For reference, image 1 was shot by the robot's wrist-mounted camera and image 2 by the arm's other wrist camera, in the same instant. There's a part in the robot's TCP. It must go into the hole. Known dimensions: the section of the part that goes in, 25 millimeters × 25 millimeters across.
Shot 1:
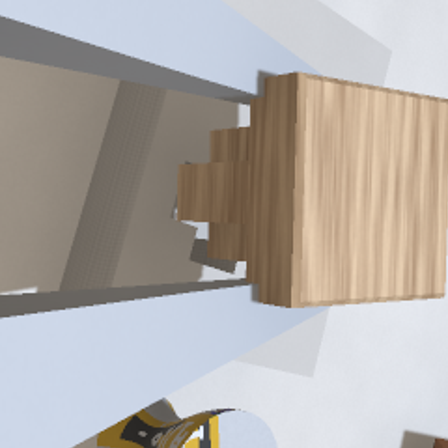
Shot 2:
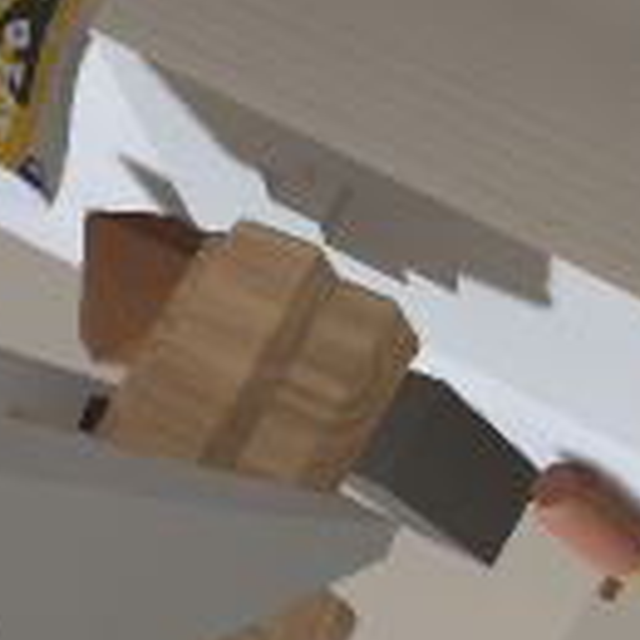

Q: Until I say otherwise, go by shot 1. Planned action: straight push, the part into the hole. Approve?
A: Not yet. Tilt the part's back end 2° further from the camera, pivoting on its tip. Twist it 16° clockwise, as seen from its back end. Move the part 2.7 mm toward the bottom of the picture and 6.9 mm further from the camera. Then slide it straight in.
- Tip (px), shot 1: (229, 195)
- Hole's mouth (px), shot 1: (227, 208)
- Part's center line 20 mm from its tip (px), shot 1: (291, 195)
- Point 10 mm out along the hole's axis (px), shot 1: (256, 209)
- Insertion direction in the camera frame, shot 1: [-0.68, -0.06, 0.73]
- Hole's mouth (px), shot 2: (359, 229)
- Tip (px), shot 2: (318, 283)
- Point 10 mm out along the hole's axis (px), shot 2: (317, 302)
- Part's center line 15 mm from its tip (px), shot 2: (252, 397)
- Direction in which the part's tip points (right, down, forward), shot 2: [0.50, -0.87, 0.07]
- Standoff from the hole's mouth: 9.6 mm
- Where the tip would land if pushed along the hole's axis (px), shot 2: (360, 209)
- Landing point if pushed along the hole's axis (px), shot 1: (201, 194)
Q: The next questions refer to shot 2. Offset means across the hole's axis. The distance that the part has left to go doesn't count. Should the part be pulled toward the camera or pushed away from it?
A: pushed
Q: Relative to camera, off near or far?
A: Near
